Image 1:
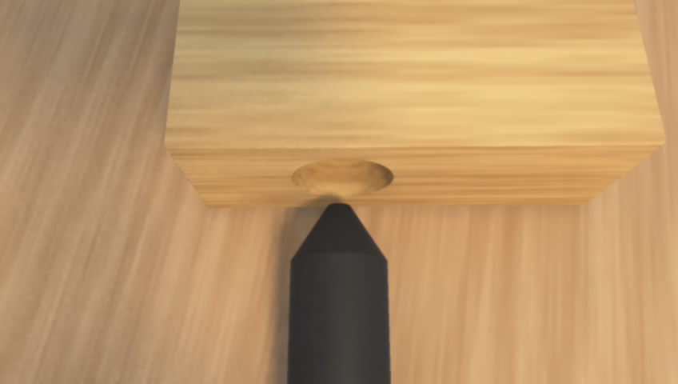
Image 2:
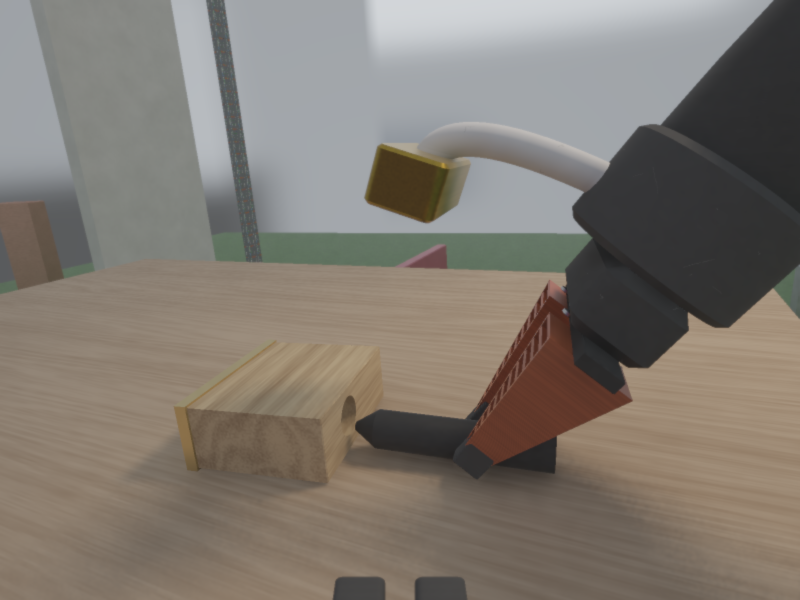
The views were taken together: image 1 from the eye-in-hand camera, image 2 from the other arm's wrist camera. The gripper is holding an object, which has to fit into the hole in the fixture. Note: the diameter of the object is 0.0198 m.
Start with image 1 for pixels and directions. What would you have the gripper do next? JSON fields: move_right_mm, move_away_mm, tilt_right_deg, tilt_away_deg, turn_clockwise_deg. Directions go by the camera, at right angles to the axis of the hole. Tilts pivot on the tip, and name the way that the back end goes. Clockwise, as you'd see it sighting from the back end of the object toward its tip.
{"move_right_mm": 0.8, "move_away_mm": -5.2, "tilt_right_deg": 1, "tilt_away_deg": -3, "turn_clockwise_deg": 0}
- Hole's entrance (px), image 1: [342, 179]
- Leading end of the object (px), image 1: [338, 206]
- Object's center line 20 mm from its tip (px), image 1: [338, 302]
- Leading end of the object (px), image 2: [356, 425]
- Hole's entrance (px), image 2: [348, 415]
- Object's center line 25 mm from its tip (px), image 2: [402, 431]
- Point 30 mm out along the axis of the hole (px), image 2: [404, 419]
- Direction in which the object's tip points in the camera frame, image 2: [-0.96, -0.06, 0.27]
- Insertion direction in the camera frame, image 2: [-0.96, -0.01, 0.27]
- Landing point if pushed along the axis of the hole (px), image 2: [349, 425]
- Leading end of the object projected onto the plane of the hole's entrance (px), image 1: [338, 188]

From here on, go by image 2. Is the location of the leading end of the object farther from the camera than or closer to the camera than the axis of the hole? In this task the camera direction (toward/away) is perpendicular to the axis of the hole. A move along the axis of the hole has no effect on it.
Farther

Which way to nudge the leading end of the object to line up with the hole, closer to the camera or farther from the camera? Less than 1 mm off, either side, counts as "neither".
Closer
